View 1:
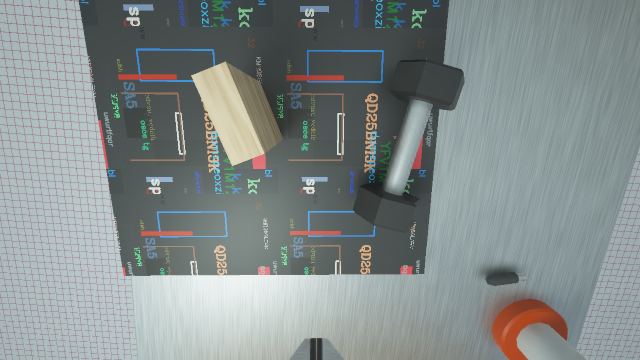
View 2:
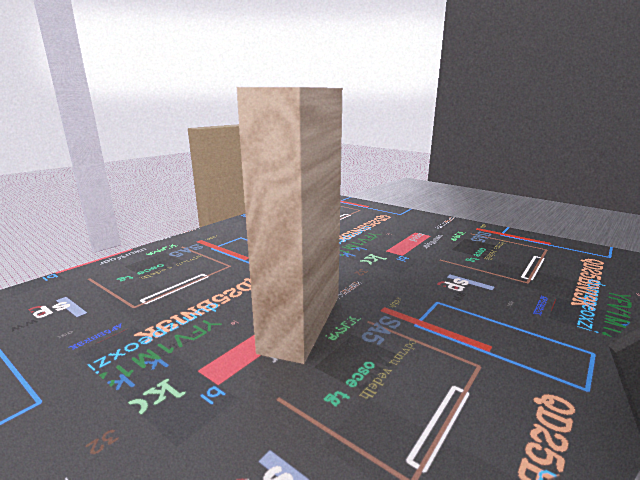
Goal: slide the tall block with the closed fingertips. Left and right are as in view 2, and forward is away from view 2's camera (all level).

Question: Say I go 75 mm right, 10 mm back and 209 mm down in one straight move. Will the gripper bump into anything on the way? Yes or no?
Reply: No
